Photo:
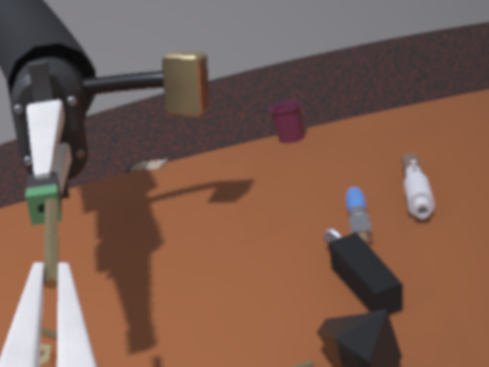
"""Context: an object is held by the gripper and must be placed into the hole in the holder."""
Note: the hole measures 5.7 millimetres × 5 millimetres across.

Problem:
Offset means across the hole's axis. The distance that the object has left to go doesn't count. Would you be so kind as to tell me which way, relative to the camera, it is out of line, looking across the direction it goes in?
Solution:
Toward the camera

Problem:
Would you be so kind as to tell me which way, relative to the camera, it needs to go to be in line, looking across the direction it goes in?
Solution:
Away from the camera

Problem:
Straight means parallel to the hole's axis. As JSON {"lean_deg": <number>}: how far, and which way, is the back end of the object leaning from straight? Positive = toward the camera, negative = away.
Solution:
{"lean_deg": -3}

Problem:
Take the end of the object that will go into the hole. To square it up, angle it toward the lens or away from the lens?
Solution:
Away from the lens

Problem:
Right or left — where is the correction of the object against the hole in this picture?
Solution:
Left
